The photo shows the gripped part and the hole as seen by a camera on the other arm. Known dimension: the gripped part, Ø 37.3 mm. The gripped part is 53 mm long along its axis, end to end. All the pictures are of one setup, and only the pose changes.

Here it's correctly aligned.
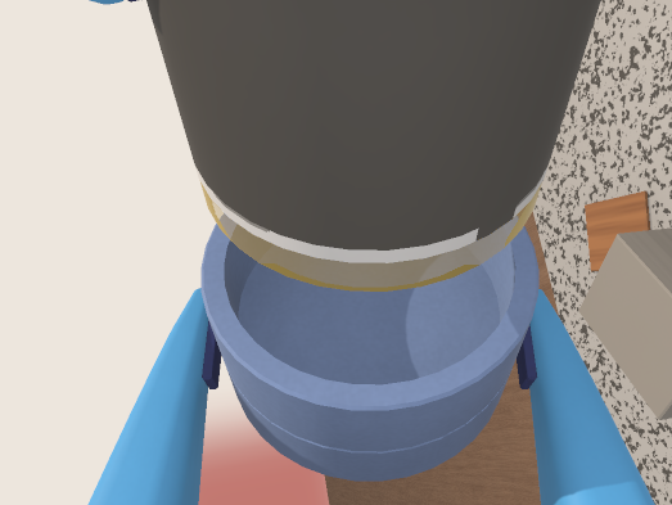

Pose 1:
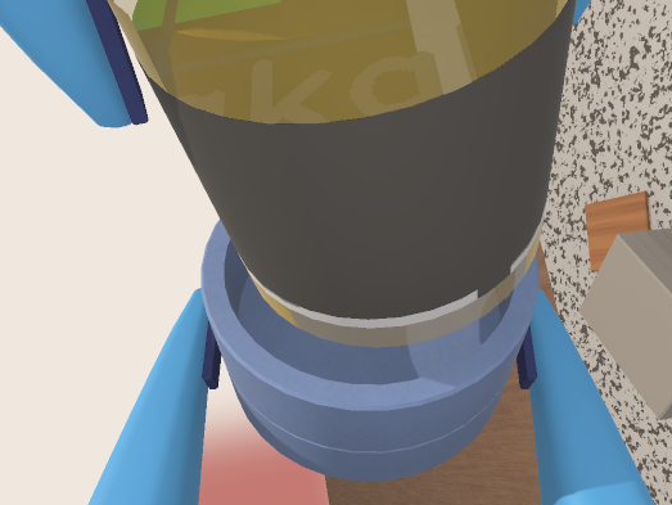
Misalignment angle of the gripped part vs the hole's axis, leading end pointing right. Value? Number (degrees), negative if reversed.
8
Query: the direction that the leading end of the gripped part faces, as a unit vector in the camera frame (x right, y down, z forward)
[0.16, 0.54, 0.83]

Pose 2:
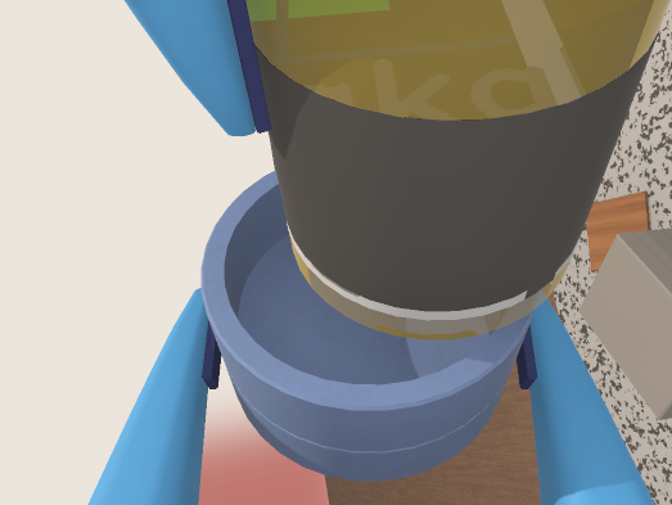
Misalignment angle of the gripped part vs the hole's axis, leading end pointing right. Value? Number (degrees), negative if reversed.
2
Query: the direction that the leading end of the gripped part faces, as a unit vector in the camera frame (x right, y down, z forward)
[0.05, 0.57, 0.82]

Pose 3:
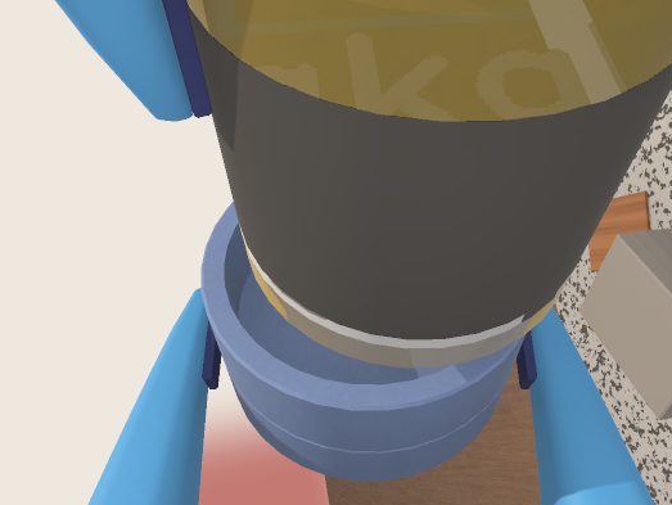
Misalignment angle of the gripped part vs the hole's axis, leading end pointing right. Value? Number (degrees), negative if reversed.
-1
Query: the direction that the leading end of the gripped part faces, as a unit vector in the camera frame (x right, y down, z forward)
[0.00, 0.52, 0.85]

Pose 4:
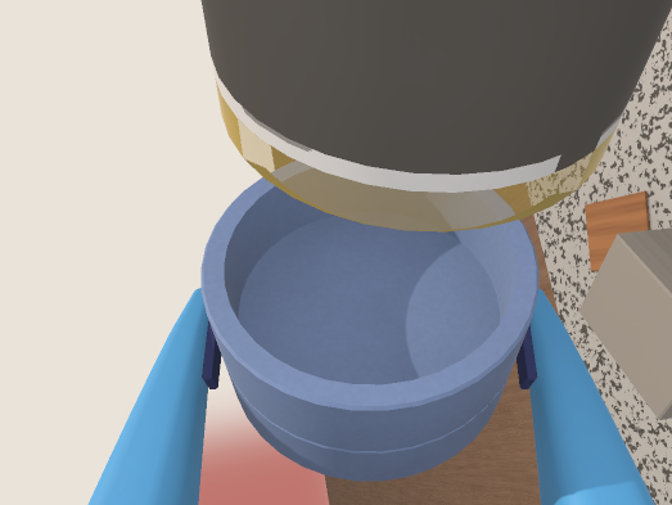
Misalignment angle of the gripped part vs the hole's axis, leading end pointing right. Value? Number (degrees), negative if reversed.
-2
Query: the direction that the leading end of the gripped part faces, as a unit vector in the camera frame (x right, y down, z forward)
[-0.03, 0.59, 0.81]

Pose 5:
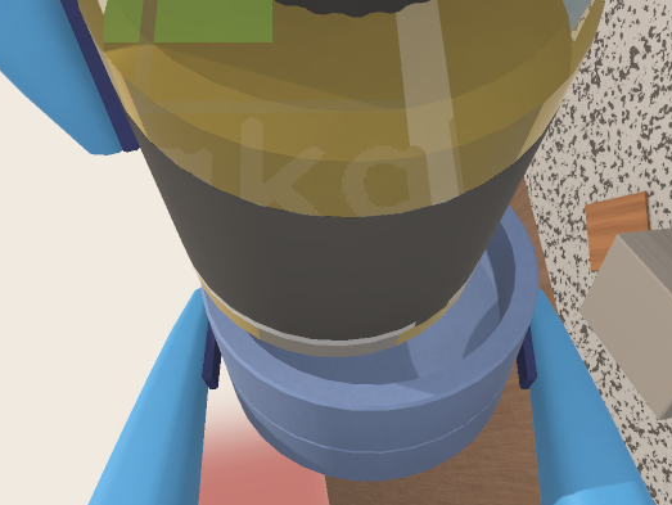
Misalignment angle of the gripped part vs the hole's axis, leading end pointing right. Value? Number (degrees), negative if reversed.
-3
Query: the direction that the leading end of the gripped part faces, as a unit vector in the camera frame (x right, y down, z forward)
[-0.05, 0.38, 0.92]
